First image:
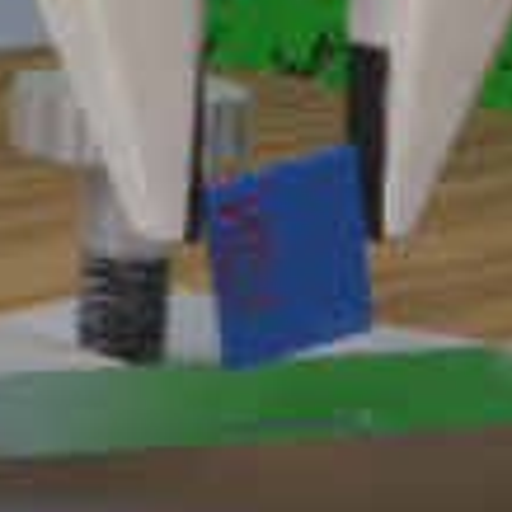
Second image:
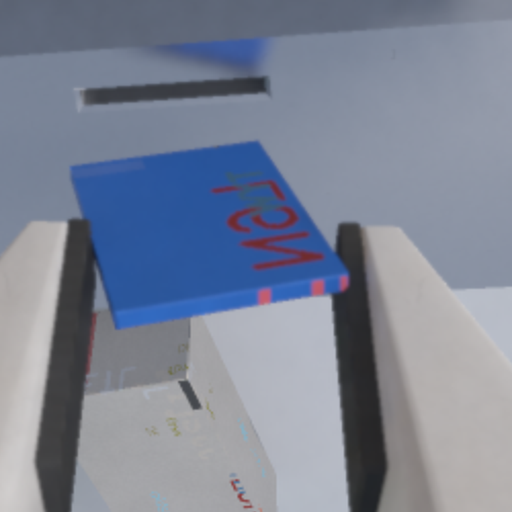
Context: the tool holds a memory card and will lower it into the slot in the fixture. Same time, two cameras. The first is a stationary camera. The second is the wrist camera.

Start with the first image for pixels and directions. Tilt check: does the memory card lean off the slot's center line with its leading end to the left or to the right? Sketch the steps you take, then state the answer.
Leading end at [299, 349]
30 mm back along its center line: [278, 176]
If it were straight, that would be at [310, 152]
The difference has a component of 29.9 px to the left
At about 6.8 px/mm, that's 29.9 / 6.8 = 4.4 mm
Its back end leans asin(4.4 / 30) = 8° that way, so its leading end points to the right
Answer: right
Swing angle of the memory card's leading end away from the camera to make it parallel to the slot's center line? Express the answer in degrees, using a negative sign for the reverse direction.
-20
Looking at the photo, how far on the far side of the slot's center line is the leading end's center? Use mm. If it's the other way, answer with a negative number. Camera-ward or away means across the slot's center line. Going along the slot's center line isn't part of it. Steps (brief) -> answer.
The first image: leading end at [299, 349], slot at [297, 422]
The second image: leading end at [165, 159], slot at [172, 94]
Let g be the gap along the axis, d the offset away from the first image's camera, and s the offset to the right in the first image
s ≈ -0.3 mm
In the first image it looks 11.0 mm out along the axis: 0.97 g + 0.23 d = 11.0
In the second image it looks 8.2 mm out along the axis: 0.63 g + 0.74 d - 0.25 s = 8.2
Solving: g = 10.9 mm, d = 1.7 mm
Answer: 1.7
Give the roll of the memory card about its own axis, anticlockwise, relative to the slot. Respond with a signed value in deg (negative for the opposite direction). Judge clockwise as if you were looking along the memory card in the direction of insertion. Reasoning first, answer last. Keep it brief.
Across its leading end, its midline runs from [225, 371] to [372, 327]
Matched to the slot, that would run from [228, 375] to [368, 323]
So it's rolled about 6° clockwise
Answer: -6
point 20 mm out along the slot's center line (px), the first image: [304, 292]
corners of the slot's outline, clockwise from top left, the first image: [220, 425], [363, 415], [372, 419], [228, 429]
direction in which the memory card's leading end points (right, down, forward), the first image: [0.04, 0.83, 0.56]
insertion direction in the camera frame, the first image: [-0.08, 0.97, 0.23]
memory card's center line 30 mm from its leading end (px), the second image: [229, 290]
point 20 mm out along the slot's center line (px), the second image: [164, 201]
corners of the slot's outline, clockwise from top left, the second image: [78, 93], [264, 80], [266, 96], [82, 108]
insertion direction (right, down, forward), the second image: [0.02, -0.62, 0.79]
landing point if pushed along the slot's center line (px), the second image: [170, 103]
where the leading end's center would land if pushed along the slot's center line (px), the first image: [295, 419]
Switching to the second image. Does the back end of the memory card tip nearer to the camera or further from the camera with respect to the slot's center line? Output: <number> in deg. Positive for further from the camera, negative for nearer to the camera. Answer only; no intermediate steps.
-17
